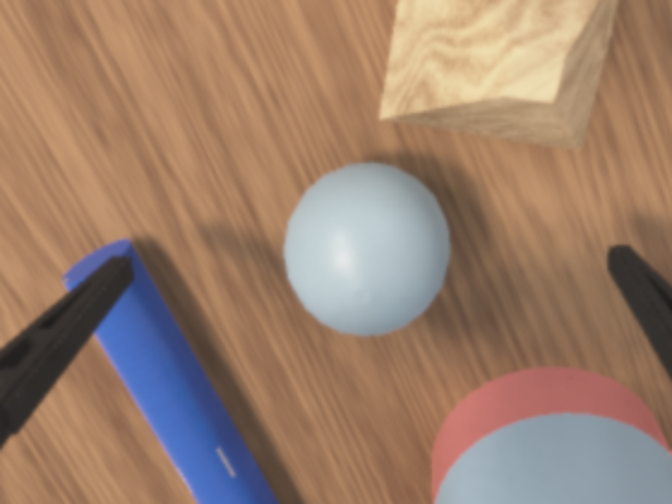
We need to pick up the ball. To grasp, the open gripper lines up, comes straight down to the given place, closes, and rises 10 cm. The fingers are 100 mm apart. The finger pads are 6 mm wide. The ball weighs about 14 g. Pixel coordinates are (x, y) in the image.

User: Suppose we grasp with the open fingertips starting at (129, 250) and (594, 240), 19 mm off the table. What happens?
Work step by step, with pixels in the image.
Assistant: Way in: clear.
The fingers overlap it by 16 mm from their tips.
Width at the pads: 34 mm
Once gripped, the pads press on it about 10° from head-on.
Weight: about 14 g
Center of mass: (367, 245), 1 mm horizontally from the middle of where it's gripped
The pads can hold that.
Answer: It's held firmly, and lifts cleanly.
